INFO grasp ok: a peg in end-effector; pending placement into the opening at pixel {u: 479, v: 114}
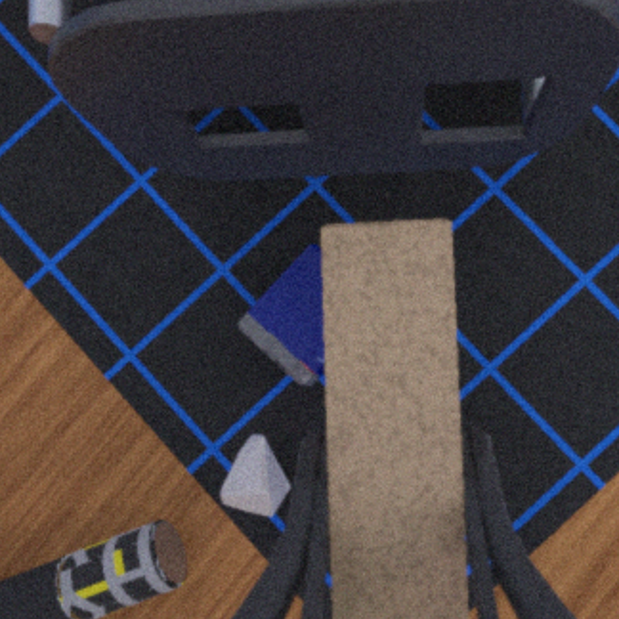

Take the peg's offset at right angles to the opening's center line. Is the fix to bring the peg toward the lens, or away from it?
Away from the lens, 8.2 mm.
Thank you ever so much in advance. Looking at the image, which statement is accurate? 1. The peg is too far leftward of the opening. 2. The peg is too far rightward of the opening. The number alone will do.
1
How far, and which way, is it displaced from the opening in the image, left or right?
16.0 mm left
